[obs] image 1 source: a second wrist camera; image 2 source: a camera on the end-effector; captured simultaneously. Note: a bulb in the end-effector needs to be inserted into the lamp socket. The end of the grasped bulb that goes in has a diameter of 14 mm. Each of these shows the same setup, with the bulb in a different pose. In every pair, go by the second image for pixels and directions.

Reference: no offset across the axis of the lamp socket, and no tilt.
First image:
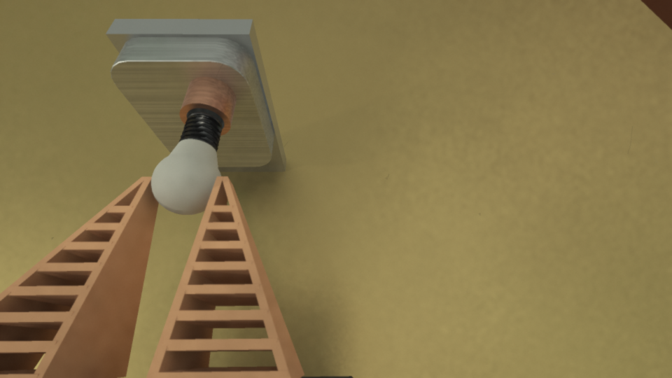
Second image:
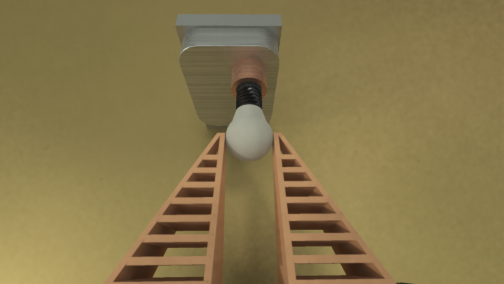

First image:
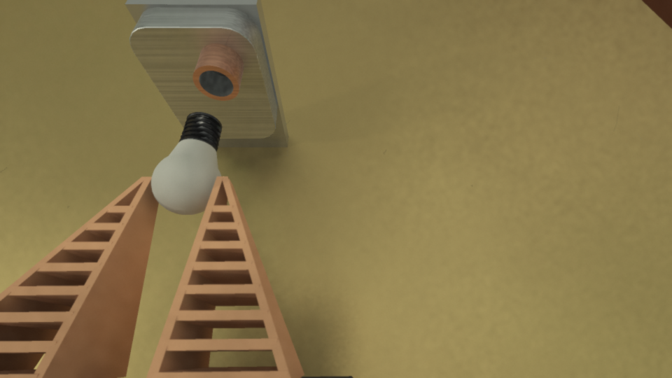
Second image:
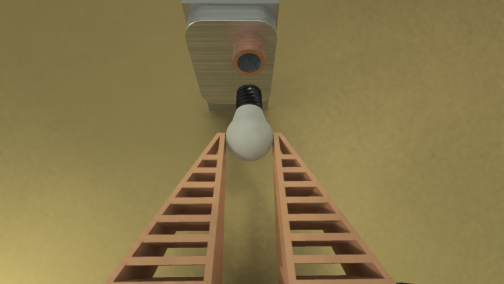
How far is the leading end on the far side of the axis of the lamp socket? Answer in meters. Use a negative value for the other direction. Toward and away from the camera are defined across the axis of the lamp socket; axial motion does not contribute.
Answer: -0.0002
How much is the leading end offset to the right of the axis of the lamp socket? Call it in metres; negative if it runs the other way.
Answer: -0.0002

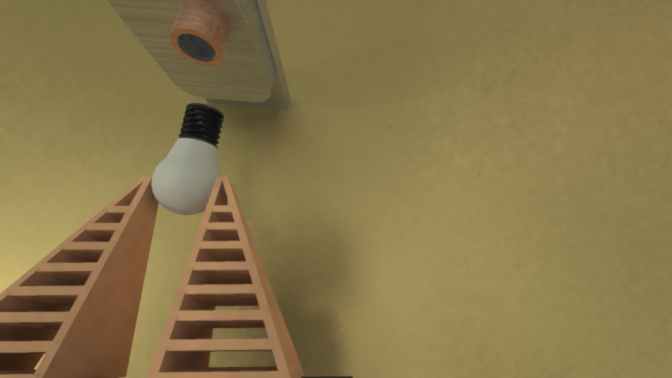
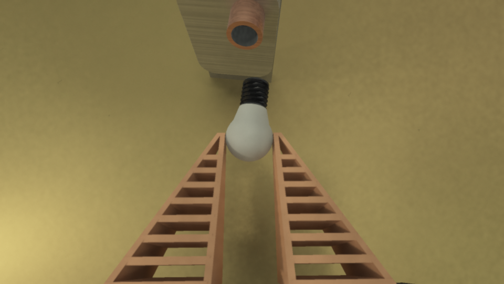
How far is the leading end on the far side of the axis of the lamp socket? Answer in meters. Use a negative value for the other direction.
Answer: 0.0024
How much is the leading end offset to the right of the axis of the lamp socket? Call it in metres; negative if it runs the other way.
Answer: 0.0094

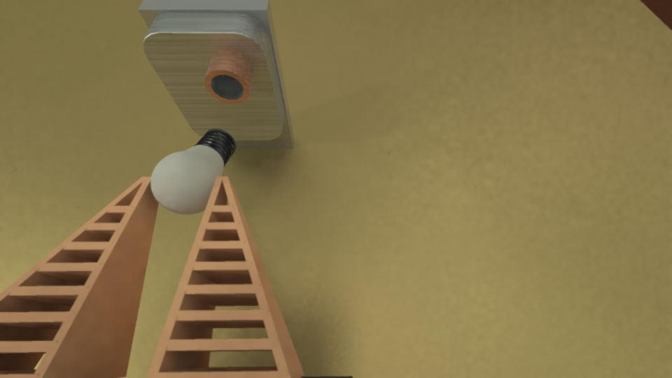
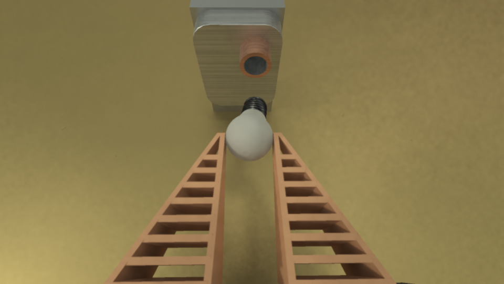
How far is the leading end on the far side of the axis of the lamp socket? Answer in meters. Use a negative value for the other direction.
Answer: 0.0067
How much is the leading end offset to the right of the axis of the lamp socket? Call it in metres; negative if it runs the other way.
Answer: -0.0007

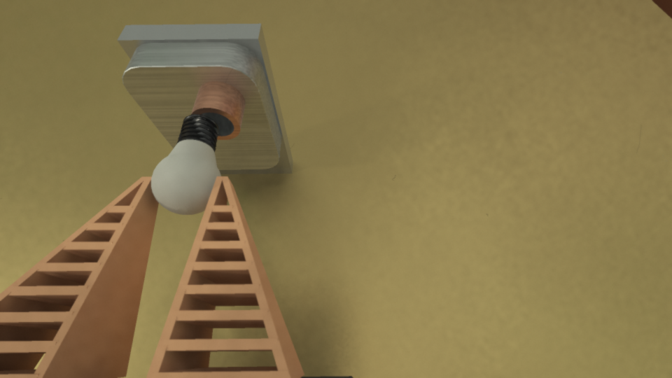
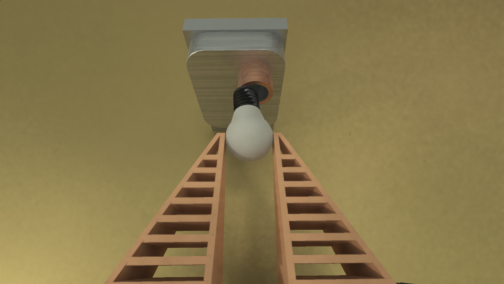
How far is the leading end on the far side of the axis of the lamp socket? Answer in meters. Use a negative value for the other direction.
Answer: -0.0004
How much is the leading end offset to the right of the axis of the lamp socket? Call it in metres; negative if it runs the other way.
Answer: -0.0056

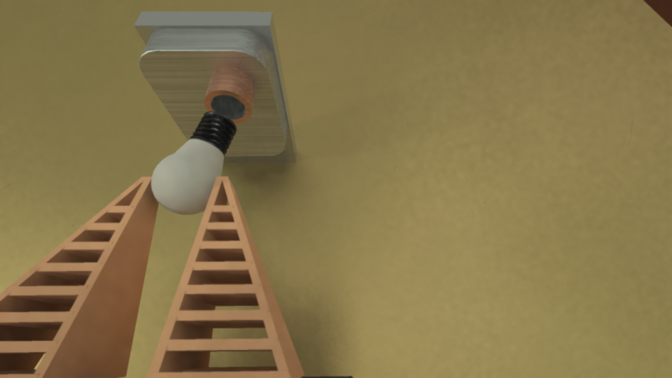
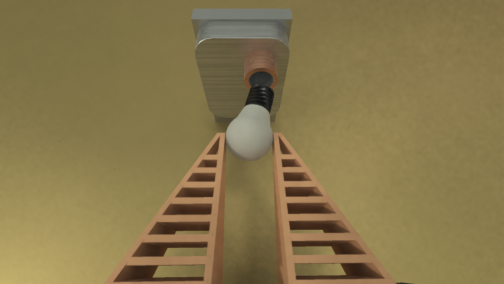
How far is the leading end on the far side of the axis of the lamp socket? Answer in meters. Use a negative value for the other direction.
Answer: -0.0035
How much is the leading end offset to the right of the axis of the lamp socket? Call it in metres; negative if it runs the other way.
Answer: 0.0004
